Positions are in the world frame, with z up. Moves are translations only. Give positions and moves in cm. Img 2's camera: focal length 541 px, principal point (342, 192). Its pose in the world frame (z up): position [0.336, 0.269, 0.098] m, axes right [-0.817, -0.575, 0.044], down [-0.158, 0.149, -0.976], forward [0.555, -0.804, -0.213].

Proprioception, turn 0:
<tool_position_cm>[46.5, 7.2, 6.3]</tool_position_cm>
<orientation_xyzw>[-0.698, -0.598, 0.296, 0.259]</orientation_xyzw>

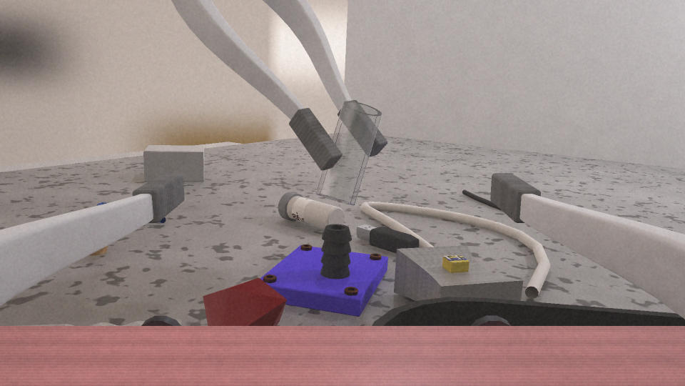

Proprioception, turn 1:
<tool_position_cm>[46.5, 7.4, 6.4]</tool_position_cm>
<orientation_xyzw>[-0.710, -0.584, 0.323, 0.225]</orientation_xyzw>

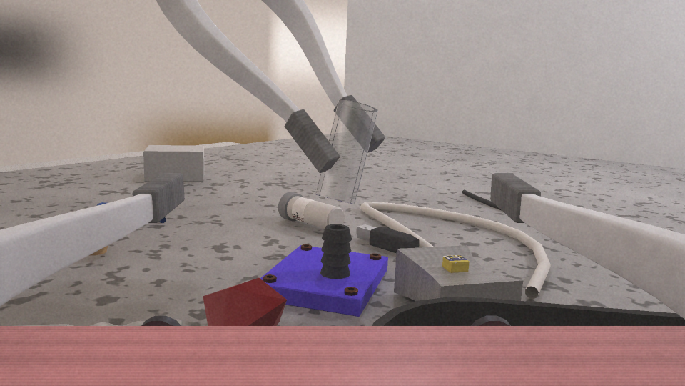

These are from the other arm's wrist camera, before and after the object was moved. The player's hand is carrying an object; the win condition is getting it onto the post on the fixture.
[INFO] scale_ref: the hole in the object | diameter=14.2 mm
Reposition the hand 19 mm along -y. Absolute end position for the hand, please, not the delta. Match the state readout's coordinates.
[46.5, 5.5, 6.4]
